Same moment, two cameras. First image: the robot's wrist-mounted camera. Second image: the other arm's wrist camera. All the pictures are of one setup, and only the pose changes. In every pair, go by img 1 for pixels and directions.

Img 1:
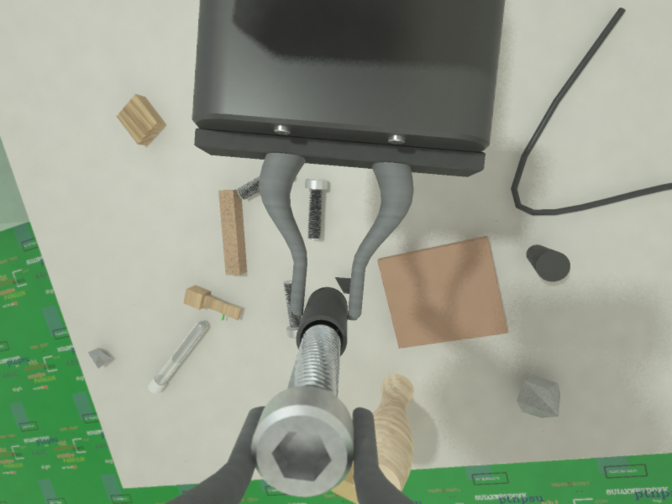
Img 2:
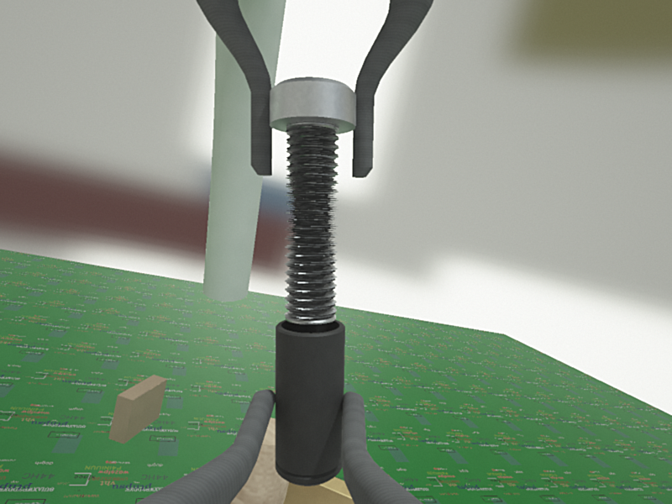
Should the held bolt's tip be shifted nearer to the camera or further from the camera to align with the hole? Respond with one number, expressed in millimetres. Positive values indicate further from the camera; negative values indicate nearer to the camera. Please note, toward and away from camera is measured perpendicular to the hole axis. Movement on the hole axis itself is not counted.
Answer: 0.0
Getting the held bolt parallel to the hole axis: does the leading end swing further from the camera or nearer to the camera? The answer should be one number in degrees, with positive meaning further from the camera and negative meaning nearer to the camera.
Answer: 0
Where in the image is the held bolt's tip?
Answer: x=321, y=342

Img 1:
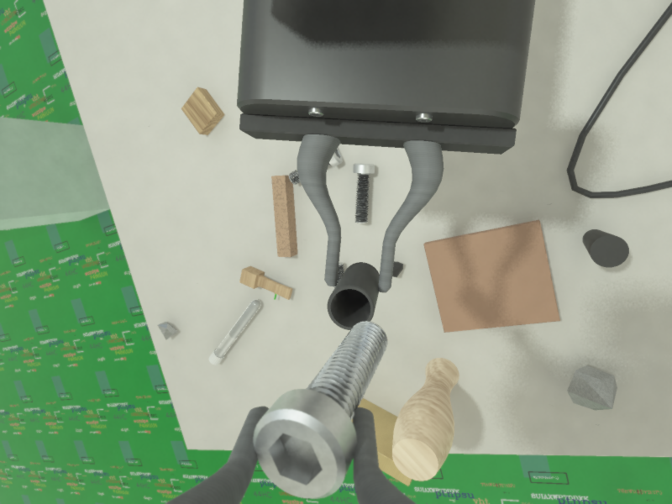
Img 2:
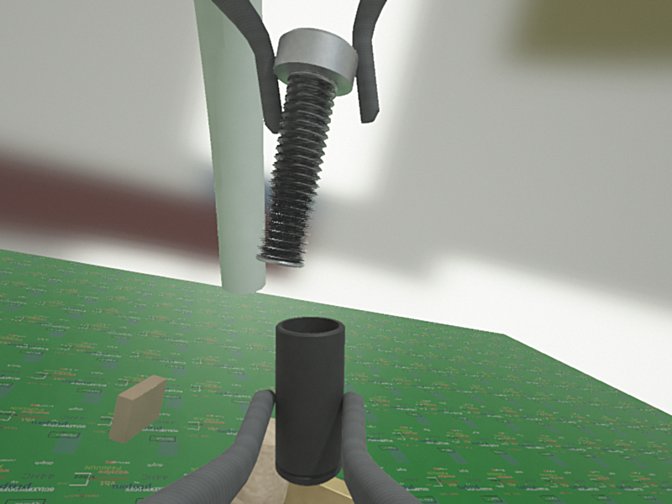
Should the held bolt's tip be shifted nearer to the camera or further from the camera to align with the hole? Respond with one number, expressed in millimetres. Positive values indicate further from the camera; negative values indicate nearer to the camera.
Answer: -2.0
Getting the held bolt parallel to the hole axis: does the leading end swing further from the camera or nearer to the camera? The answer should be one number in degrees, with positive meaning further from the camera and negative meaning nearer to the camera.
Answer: 5
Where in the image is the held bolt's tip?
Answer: x=368, y=338

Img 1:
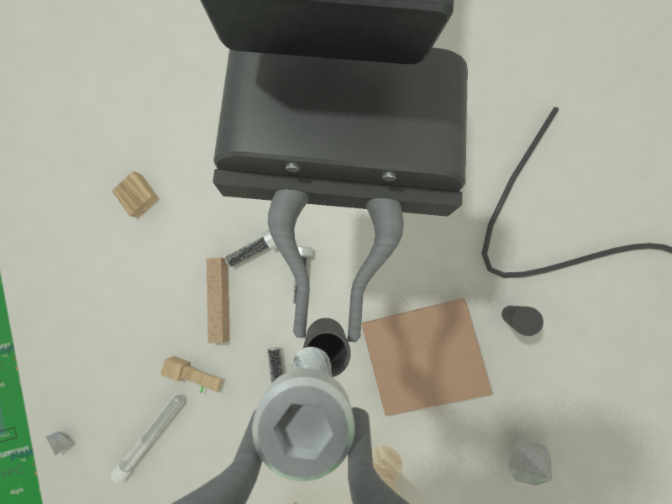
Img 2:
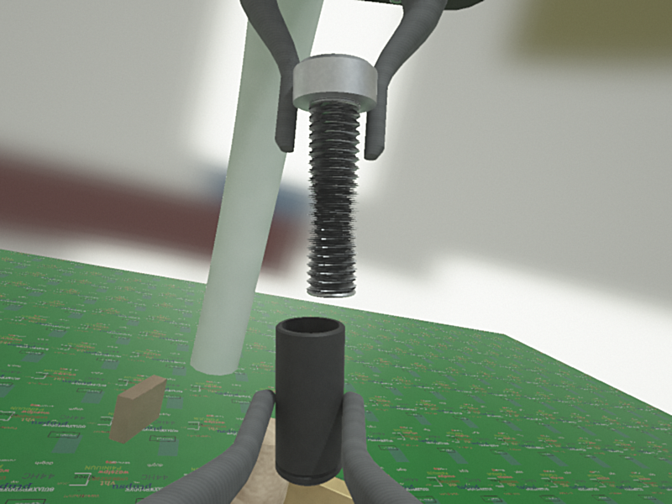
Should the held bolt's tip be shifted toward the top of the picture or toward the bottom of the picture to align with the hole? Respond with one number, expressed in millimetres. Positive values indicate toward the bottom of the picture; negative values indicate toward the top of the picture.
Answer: -2.1
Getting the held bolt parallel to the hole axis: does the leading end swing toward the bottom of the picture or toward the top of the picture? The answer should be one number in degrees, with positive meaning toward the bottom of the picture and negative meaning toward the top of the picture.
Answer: 0
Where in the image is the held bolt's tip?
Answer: x=311, y=365
